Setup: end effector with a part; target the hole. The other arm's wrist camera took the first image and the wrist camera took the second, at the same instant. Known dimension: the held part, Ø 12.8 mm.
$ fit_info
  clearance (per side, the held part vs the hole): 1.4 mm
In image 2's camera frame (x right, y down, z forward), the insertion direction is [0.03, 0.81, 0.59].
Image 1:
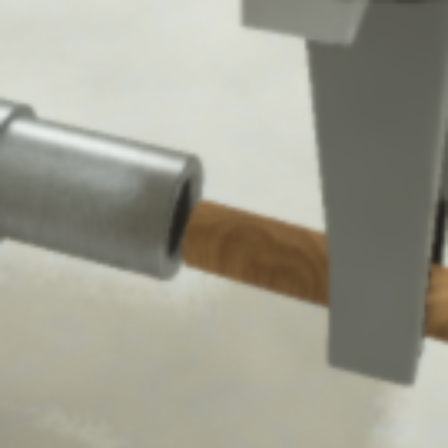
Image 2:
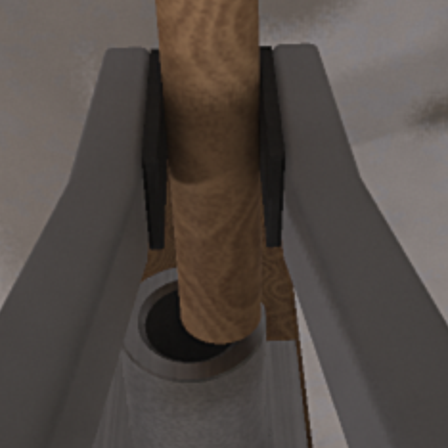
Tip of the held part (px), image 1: (191, 231)
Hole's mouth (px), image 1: (183, 218)
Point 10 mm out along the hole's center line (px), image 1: (234, 230)
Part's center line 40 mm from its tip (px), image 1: (405, 293)
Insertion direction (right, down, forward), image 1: [-0.94, -0.20, 0.28]
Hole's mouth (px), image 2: (191, 318)
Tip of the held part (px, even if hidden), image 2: (221, 315)
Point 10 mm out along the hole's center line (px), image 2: (189, 276)
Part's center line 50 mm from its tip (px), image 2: (208, 36)
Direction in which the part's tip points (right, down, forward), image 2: [0.04, 0.84, 0.54]
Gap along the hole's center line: 3.3 mm
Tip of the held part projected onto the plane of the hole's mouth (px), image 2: (221, 329)
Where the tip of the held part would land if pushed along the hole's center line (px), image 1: (175, 227)
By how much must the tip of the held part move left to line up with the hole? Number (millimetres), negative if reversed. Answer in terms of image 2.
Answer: +4.8
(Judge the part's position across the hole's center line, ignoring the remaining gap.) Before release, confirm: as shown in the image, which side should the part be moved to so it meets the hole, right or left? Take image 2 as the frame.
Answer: Left
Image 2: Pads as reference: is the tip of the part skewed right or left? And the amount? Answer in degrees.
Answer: Right, 1°
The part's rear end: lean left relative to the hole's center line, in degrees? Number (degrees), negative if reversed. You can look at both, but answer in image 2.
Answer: +1
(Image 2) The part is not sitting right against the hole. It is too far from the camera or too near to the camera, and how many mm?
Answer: Too near to the camera, by 2.5 mm.
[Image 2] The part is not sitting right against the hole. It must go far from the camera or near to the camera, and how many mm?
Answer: Far from the camera, by 2.5 mm.
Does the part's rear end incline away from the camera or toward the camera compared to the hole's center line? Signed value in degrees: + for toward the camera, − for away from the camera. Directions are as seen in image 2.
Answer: -3
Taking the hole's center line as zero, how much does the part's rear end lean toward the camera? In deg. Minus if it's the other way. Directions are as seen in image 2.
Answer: -3
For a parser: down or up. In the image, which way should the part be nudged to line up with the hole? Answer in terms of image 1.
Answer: up
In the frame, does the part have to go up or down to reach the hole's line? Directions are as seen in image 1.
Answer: It has to go up in the frame.
